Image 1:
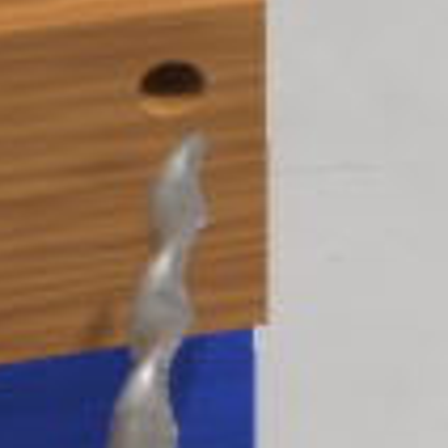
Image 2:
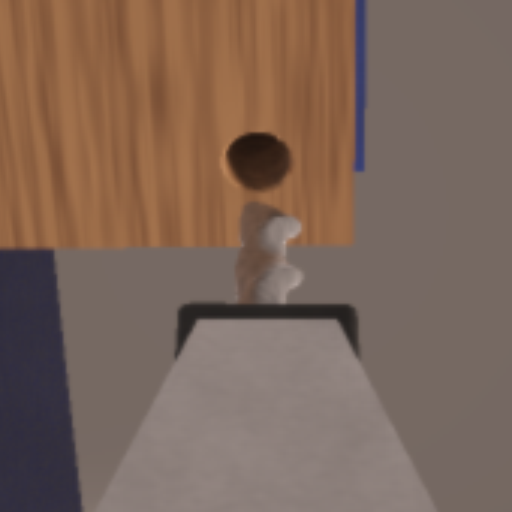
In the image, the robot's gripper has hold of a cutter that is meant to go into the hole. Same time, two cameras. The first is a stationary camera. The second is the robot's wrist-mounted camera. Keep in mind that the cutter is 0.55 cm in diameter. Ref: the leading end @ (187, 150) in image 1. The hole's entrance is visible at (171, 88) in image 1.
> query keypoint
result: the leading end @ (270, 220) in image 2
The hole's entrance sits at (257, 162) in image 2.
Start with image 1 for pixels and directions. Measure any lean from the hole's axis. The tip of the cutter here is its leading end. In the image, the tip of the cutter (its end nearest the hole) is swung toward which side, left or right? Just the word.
right
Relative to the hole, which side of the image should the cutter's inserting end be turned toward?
Left
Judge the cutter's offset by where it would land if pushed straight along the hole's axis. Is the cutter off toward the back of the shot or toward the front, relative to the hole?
Toward the front
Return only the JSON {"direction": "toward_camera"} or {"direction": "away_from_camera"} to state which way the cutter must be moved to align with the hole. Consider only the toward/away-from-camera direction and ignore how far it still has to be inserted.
{"direction": "away_from_camera"}
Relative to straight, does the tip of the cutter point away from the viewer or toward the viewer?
away
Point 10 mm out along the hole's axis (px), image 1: (189, 152)
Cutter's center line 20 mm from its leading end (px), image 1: (164, 295)
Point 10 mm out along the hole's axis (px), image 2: (256, 217)
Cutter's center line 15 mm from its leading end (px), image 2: (268, 272)
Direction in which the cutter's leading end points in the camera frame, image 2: [0.01, -0.28, 0.96]
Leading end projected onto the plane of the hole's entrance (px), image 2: (271, 158)
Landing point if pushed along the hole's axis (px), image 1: (167, 78)
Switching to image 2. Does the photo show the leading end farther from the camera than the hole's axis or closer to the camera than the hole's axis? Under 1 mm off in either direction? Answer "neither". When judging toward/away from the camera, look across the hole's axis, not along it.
neither
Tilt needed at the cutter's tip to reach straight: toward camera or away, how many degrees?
Toward, 15.7°
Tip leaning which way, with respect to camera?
Away from the camera.
